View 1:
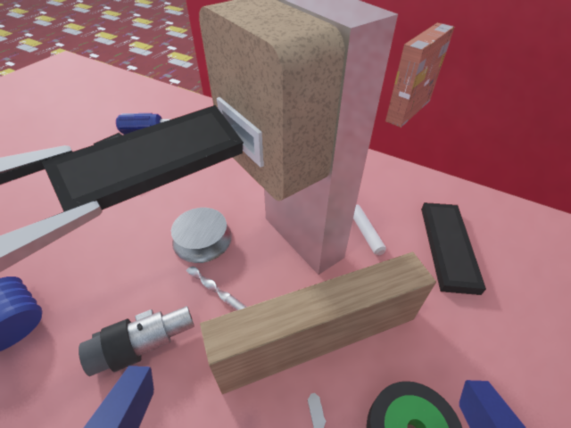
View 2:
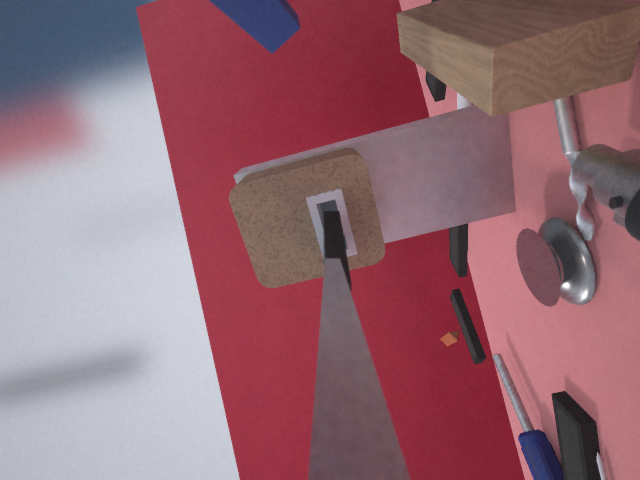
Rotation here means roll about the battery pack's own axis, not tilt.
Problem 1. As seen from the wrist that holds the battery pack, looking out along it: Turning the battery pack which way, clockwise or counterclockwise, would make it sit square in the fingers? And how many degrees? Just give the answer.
0.0°
